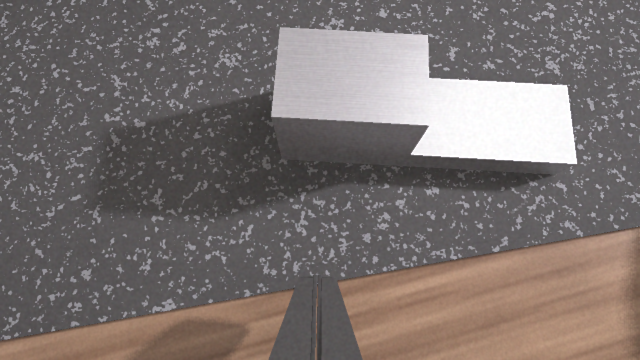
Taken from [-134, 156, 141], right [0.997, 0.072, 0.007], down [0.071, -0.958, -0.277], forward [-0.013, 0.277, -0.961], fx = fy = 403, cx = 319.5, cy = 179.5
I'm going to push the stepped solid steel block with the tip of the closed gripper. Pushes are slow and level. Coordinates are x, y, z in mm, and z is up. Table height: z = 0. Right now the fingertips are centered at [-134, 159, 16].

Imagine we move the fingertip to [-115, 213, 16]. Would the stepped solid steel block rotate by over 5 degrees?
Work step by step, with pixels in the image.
The push goes from [317, 286] to [387, 123].
In the image, it goes mostly up.
The center of mass is at [390, 110].
The push's line passes through the center of mass.
Pushing up, through the center of mass, slides it with almost no turn.
Answer: No
